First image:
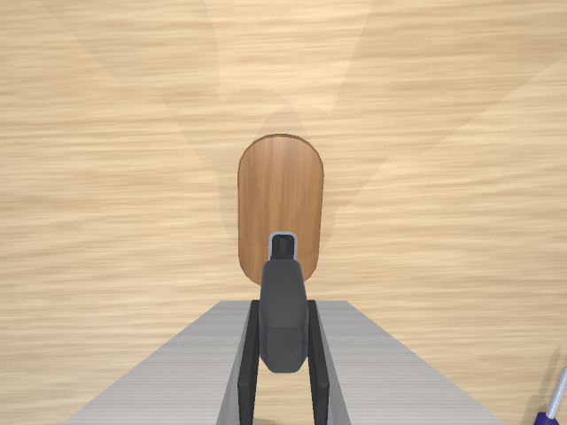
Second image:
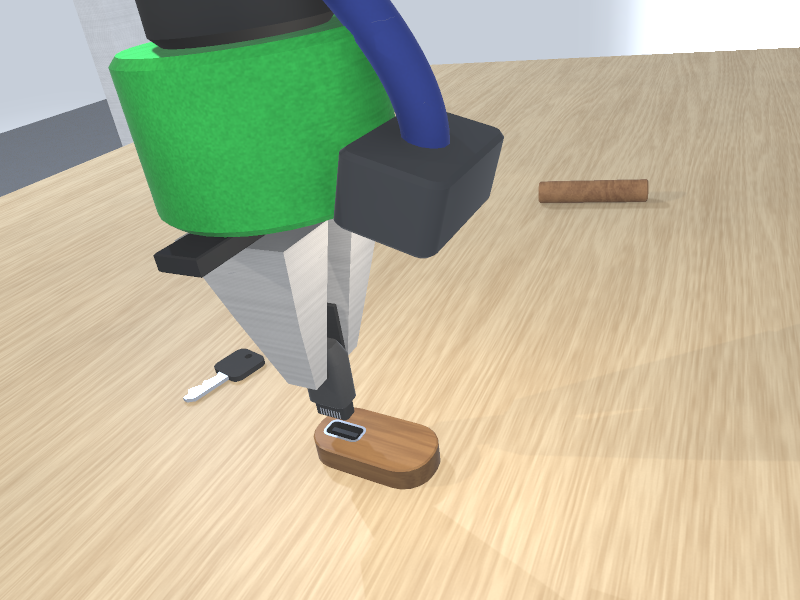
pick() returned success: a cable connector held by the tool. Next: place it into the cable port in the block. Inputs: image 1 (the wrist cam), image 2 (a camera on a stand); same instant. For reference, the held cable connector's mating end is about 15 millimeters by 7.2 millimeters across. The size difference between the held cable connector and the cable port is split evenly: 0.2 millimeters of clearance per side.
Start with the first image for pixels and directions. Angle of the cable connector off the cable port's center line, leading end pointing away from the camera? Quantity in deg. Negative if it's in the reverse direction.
1
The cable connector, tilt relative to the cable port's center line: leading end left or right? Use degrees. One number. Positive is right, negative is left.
-1
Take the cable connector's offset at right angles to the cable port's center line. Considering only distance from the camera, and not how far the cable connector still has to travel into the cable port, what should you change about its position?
Move it closer to the camera
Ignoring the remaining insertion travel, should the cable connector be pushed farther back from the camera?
No.
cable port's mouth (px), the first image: [282, 255]
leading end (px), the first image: [281, 274]
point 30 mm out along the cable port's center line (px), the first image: [282, 304]
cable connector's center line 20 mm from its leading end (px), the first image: [282, 310]
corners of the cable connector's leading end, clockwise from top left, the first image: [270, 253], [293, 252], [292, 295], [270, 296]
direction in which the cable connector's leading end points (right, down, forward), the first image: [-0.02, -0.26, 0.96]
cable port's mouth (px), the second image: [344, 430]
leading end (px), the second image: [336, 411]
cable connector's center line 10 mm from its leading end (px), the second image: [331, 392]
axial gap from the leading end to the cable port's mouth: 9 mm
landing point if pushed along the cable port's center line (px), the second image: [339, 428]
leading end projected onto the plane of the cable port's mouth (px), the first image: [281, 262]
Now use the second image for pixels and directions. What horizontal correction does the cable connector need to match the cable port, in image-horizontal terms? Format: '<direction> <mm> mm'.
right 2 mm
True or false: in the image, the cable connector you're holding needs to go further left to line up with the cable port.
False
